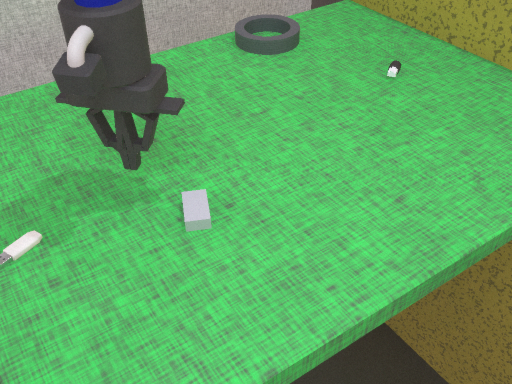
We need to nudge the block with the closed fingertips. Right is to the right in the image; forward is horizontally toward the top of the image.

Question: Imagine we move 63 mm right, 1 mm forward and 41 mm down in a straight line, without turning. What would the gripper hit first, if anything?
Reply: The table
